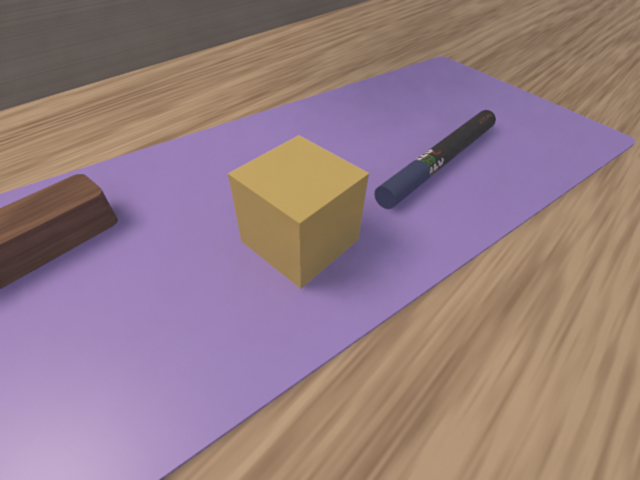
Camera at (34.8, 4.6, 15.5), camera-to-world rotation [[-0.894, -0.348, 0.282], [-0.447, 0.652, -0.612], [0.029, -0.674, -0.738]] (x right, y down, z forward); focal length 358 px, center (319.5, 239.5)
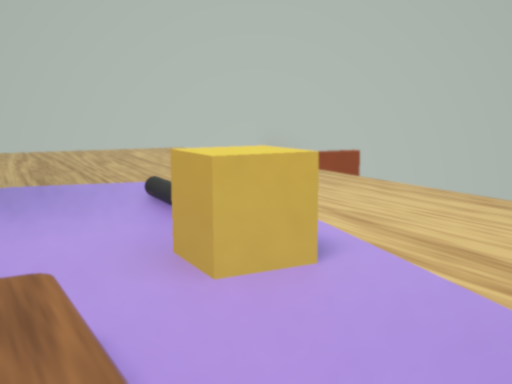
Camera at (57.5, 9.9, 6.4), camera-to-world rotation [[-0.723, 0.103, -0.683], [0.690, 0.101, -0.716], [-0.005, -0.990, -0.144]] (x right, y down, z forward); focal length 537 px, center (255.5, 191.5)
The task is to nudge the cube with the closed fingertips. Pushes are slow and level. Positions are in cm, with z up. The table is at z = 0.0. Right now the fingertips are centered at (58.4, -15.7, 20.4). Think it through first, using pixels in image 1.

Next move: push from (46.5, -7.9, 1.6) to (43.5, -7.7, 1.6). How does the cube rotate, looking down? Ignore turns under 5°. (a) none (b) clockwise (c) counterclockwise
Center of mass: (299, 210)
Path: (231, 192) to (272, 210)
The line of the push goes through the center of mass.
That leaves almost no lever to turn it.
Answer: a
